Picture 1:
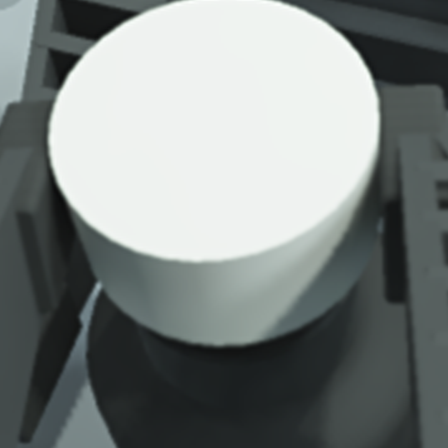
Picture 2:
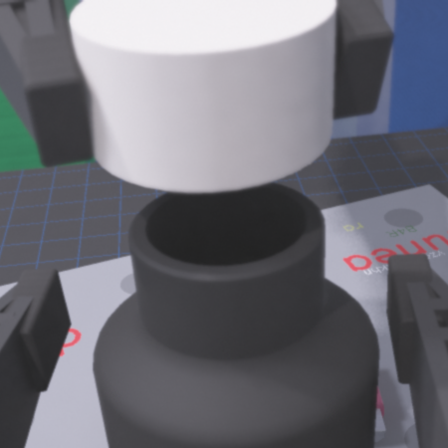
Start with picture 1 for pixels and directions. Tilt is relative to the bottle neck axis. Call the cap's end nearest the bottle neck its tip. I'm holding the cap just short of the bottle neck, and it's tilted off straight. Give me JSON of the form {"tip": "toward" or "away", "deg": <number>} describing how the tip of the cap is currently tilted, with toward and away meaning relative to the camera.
{"tip": "toward", "deg": 2}
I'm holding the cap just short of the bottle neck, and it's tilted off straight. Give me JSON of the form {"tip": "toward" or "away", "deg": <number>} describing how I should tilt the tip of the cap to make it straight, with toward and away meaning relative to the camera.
{"tip": "away", "deg": 2}
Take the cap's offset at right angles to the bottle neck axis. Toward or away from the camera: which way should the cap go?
Away from the camera
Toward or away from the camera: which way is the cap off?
Toward the camera
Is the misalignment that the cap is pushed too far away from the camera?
No
